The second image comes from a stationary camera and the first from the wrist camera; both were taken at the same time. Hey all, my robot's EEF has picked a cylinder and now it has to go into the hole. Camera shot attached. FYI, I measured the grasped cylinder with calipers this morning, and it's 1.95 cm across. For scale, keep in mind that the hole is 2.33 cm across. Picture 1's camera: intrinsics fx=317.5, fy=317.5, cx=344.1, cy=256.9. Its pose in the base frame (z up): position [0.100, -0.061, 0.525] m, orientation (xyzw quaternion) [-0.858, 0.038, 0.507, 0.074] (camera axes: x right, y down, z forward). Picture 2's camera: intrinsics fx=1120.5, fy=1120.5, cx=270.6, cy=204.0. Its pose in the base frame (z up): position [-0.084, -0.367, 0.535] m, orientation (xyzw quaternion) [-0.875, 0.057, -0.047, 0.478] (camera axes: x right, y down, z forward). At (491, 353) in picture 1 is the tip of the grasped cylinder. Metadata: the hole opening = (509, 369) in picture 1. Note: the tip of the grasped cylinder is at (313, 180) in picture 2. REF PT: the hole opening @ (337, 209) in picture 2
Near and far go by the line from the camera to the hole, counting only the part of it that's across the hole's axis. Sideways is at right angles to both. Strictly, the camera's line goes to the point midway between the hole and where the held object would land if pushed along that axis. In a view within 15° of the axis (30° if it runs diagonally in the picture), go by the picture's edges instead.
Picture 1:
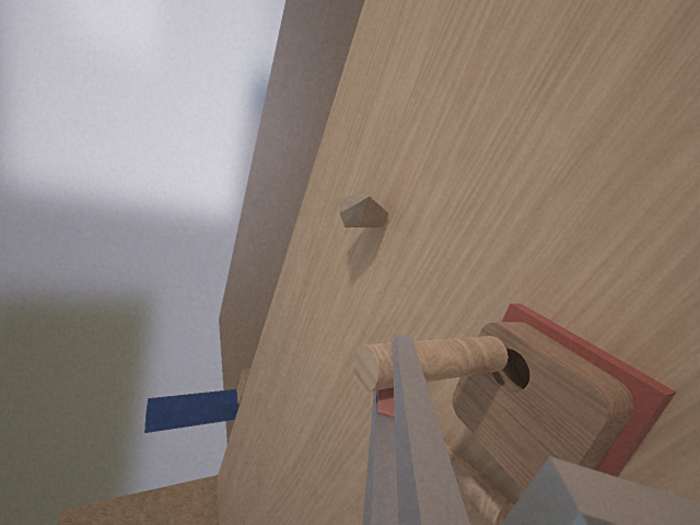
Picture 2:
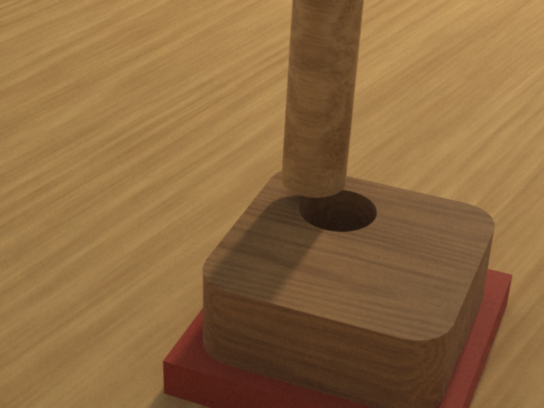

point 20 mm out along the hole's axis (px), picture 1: (485, 372)
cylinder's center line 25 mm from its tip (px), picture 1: (462, 356)
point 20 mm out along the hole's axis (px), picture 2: (342, 151)
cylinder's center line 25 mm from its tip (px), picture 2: (319, 106)
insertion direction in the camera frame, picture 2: [-0.03, 0.84, 0.54]
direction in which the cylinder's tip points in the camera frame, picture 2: [-0.05, 0.83, 0.55]
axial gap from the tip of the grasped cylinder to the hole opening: 6 mm
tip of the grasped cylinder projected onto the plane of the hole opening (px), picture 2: (312, 196)
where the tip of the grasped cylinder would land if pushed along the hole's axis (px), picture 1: (498, 352)
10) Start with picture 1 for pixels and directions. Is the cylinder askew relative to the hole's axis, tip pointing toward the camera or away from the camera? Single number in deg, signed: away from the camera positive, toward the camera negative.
1
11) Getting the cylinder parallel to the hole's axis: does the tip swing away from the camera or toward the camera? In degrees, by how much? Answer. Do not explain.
1° toward
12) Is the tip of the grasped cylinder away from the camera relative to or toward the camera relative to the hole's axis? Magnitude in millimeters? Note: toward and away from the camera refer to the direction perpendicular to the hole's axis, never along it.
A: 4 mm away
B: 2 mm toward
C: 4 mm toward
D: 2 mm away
A
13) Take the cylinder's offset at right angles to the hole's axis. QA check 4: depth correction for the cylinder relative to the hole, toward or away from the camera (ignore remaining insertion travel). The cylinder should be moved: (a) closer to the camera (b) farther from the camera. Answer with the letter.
a
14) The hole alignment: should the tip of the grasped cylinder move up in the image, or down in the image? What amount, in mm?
10 mm down
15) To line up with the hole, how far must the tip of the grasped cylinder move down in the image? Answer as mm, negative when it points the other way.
10
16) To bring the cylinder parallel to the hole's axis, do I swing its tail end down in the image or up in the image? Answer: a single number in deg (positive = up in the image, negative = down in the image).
1
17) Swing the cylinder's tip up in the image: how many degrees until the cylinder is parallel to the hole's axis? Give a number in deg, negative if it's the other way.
-1
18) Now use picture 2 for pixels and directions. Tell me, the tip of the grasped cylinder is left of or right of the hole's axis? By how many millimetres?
8 mm left
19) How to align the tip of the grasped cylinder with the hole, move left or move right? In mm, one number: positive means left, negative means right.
-8
